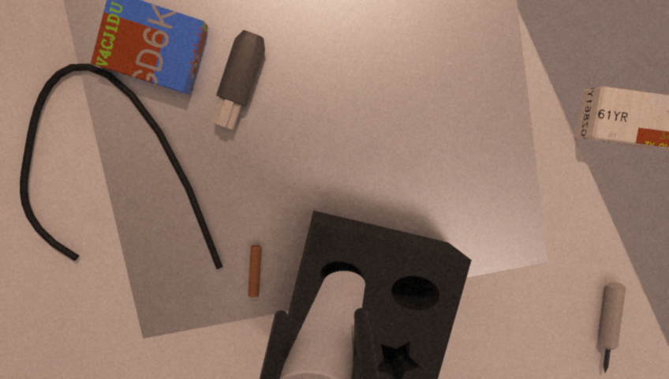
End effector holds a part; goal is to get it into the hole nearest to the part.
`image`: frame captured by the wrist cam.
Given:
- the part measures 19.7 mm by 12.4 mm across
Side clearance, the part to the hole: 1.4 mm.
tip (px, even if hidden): (344, 283)
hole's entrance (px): (341, 276)
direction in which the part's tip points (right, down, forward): [0.10, -0.08, 0.99]
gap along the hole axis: 26.4 mm
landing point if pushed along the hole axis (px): (340, 267)
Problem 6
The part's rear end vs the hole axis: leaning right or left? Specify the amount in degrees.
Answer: left, 8°
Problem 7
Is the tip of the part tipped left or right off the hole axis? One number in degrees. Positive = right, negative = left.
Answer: 8
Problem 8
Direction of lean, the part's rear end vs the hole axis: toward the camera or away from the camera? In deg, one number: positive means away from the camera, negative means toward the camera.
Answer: -4
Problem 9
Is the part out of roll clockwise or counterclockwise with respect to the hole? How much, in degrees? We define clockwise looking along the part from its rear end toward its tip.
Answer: counterclockwise, 16°
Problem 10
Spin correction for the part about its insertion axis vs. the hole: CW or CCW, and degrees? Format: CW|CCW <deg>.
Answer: CW 16
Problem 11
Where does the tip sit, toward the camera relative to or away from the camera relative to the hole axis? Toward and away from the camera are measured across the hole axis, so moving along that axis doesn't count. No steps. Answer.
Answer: toward
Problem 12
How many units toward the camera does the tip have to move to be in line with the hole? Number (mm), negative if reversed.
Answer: -4.7
